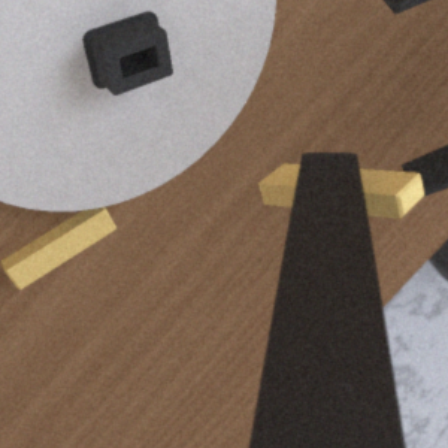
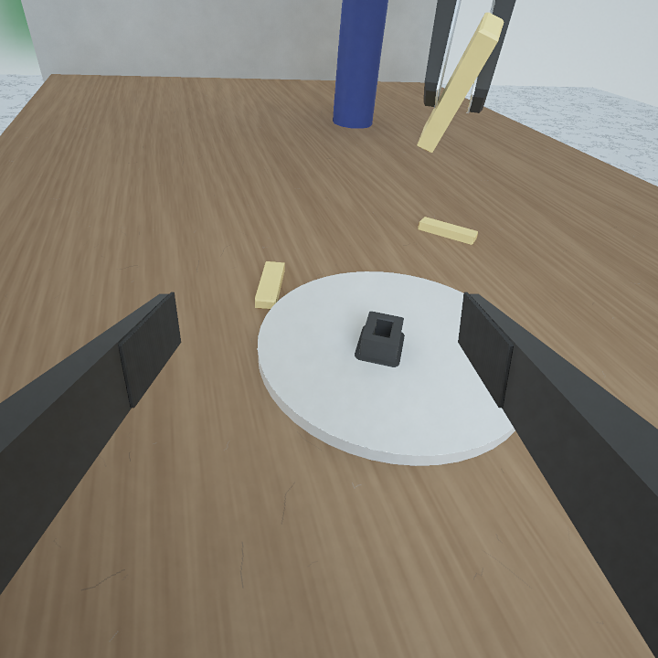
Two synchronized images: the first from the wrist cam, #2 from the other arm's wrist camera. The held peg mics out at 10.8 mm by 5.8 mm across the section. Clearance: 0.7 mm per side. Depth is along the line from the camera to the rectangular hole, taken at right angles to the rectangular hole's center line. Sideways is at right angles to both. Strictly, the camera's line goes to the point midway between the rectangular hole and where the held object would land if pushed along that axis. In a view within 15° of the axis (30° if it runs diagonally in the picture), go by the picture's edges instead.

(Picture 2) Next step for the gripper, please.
Tilt the held peg's tail end 16° left and 23° away from the camera, pivoting on its tip. Roll it 2° counterclockwise, as seen from its tail end. Shift the held peg 3.2 mm left and 2.8 mm towards the camera. Then slide it straight in.
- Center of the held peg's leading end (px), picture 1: (271, 183)
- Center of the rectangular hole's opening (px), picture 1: (139, 62)
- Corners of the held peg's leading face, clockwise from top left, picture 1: (258, 184), (280, 167), (284, 182), (262, 199)
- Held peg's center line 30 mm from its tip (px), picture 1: (374, 192)
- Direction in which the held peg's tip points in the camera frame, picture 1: [-0.80, -0.10, 0.59]
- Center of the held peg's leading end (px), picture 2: (427, 141)
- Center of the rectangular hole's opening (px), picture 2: (383, 327)
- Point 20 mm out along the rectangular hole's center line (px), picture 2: (390, 289)
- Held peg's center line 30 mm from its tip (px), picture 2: (473, 59)
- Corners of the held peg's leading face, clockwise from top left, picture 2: (424, 130), (435, 135), (429, 152), (418, 146)
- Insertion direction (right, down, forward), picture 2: [-0.07, 0.78, 0.62]
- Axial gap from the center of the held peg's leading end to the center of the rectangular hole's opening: 79.8 mm
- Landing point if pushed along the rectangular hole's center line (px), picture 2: (391, 325)
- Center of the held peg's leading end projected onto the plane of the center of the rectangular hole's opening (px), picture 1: (129, 57)
